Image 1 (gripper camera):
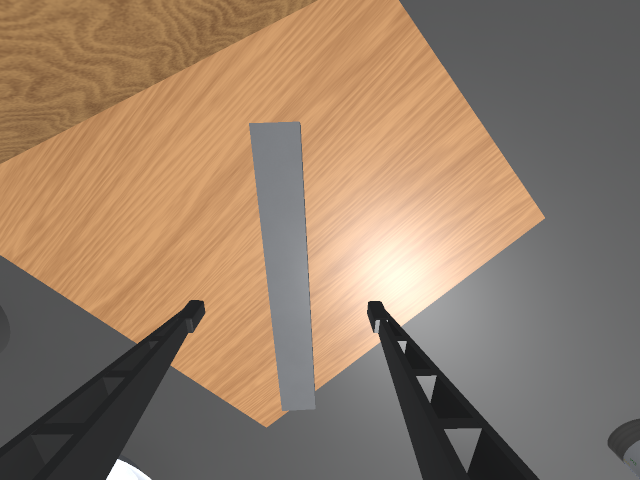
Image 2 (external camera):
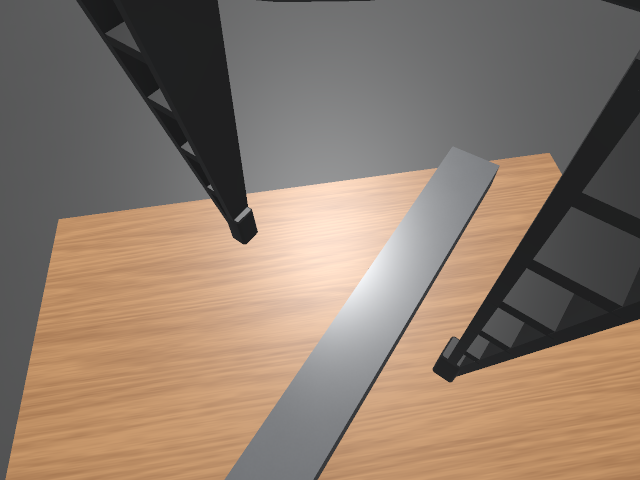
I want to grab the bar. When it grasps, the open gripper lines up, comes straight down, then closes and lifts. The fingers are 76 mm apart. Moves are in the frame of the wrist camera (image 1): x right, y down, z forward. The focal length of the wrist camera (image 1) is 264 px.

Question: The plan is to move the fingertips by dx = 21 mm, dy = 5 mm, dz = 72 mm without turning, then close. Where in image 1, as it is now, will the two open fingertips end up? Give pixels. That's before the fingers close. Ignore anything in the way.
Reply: [275, 288] and [377, 289]

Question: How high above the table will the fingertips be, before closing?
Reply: 7 mm

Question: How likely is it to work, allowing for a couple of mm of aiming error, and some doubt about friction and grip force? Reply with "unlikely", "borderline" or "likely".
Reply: unlikely

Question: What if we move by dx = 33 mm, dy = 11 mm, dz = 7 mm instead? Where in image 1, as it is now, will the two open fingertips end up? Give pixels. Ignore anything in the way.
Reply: [279, 325] and [431, 325]

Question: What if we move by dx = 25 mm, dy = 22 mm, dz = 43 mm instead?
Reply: [274, 323] and [393, 324]
